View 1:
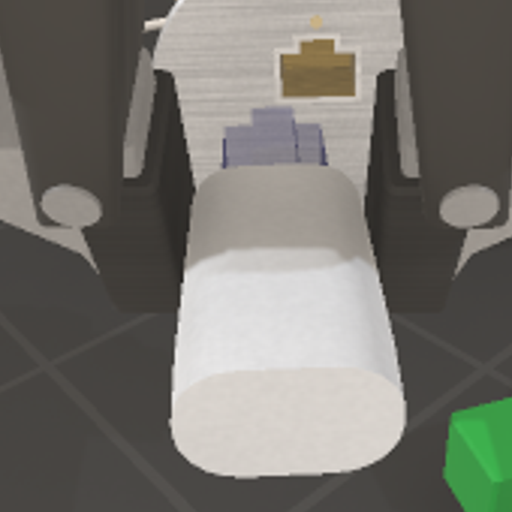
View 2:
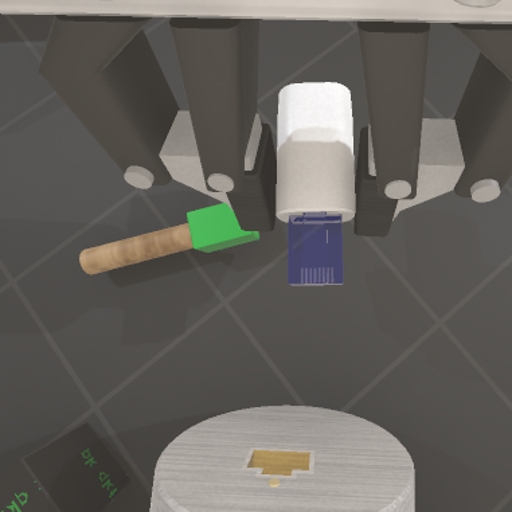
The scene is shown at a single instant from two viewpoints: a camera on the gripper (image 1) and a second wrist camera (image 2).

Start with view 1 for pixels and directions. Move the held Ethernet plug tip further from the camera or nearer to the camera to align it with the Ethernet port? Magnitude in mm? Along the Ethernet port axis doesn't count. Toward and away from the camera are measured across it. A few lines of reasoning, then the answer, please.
View 1: tip at (273, 148), Ethernet port at (317, 75)
View 2: tip at (316, 284), Ethernet port at (280, 459)
Let g be the gap along the axis, d the offset away from view 1's camera, and s the offset to the right in view 1
s ≈ -6.1 mm
In view 1 it looks 8.4 mm out along the axis: 0.33 g + 0.94 d + 0.07 s = 8.4
In view 2 it looks 31.3 mm out along the axis: 0.91 g + 0.42 d + 0.07 s = 31.3
Solving: g = 36.4 mm, d = -3.4 mm
Answer: Further, 3.4 mm
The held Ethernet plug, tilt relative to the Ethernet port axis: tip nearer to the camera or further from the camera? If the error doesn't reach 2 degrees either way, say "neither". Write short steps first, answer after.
If it were straight, the held Ethernet plug would be seen about 24° from end-on
It's seen about 27° from end-on
Its rear end leans 27 - 24 = 3° further from the camera, so its tip points nearer to the camera
Answer: Nearer
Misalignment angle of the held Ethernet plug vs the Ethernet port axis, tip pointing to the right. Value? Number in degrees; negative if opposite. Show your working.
Tip at (273, 148)
30 mm back along its center line: (281, 297)
If it were straight, that would be at (261, 287)
The difference has a component of 20.6 px to the right
At about 10.96 px/mm, that's 20.6 / 10.96 = 1.9 mm
Its rear end leans asin(1.9 / 30) = 4° that way, so its tip points to the left
Answer: -4
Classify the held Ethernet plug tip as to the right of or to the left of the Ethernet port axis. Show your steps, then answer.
Tip at (273, 148), Ethernet port at (317, 75)
Gap along the axis ≈ 36.4 mm
Pushed straight in, it lands at (281, 54)
Its miss has a component of 36.9 px to the left
Scale that way ≈ 6.08 px/mm
Offset = 36.9 / 6.08 = 6.1 mm
Answer: Left
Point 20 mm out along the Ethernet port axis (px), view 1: (319, 122)
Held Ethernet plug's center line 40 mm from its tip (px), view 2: (315, 118)
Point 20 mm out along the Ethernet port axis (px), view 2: (286, 359)
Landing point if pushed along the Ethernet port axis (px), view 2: (307, 470)
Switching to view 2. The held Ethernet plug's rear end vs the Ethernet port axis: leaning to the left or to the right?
Left
